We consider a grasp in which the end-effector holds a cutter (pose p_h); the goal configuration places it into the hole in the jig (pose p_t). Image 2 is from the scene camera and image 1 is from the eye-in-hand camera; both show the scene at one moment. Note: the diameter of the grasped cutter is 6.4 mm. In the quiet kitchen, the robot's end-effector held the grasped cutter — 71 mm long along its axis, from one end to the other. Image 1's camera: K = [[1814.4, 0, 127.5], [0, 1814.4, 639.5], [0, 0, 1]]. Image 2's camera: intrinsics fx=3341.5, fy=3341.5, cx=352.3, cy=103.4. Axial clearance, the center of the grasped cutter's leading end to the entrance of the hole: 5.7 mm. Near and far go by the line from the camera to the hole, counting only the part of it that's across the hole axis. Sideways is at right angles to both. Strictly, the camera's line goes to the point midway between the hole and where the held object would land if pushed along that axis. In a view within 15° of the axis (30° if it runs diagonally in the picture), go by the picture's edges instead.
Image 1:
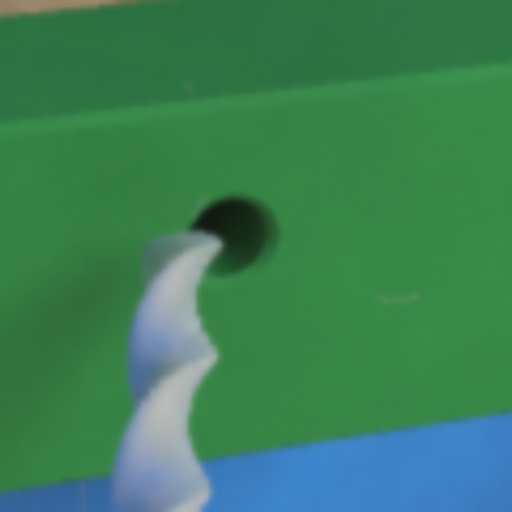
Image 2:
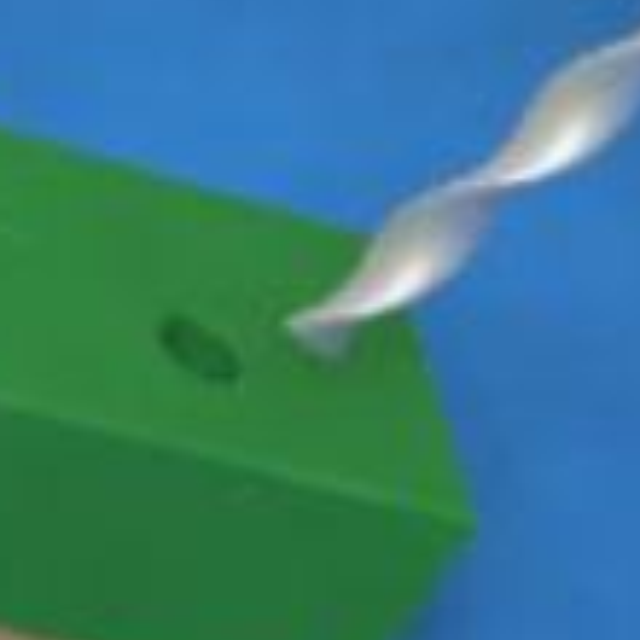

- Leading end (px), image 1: (180, 249)
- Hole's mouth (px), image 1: (229, 242)
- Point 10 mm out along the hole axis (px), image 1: (267, 301)
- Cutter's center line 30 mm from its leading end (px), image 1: (162, 476)
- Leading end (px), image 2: (312, 338)
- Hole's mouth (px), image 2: (204, 345)
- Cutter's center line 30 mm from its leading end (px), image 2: (604, 89)
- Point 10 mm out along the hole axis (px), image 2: (266, 252)
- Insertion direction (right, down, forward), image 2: [-0.48, 0.74, 0.47]
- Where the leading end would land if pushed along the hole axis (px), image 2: (277, 390)
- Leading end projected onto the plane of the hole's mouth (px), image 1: (161, 216)
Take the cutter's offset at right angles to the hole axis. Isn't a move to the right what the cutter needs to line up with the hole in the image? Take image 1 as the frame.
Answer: Yes
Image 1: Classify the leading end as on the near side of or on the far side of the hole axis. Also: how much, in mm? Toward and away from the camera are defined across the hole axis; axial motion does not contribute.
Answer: Near side, 5.5 mm
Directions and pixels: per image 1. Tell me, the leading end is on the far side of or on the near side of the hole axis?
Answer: Near side
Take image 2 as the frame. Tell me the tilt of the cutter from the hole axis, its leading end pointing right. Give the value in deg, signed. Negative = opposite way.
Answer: -15
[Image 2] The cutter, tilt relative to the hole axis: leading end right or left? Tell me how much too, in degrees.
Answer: Left, 15°
